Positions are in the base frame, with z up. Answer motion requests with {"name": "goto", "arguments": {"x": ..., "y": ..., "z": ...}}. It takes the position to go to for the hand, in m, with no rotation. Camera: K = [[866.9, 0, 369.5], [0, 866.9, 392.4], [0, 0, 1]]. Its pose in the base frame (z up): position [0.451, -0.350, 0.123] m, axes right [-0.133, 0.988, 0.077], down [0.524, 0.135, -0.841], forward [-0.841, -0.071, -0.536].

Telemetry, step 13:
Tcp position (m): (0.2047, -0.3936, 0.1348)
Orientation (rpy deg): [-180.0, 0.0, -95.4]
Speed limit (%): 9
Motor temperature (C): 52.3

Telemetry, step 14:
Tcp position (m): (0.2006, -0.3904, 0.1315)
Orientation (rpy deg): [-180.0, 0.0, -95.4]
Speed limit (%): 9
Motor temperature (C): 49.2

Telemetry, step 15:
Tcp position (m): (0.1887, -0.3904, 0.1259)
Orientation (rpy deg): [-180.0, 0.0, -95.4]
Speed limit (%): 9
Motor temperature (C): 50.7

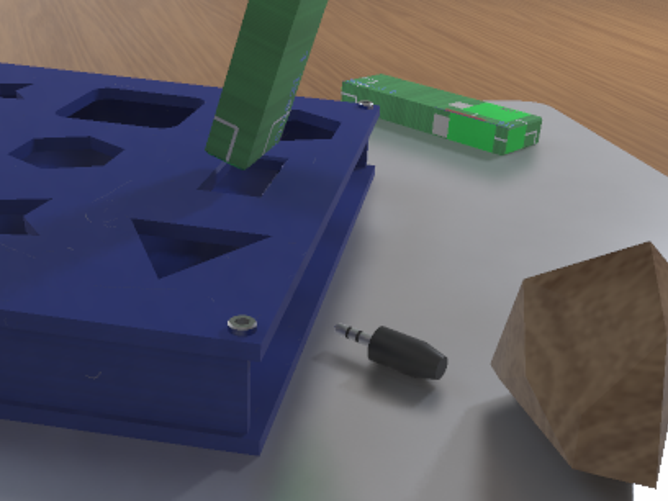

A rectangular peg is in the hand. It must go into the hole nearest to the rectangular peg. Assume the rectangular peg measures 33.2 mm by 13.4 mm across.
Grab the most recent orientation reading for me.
[-180.0, 0.0, -95.4]

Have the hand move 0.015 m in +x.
{"name": "goto", "arguments": {"x": 0.2037, "y": -0.3904, "z": 0.1259}}

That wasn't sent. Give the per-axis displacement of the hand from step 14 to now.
(-0.0119, 0.0000, -0.0056)
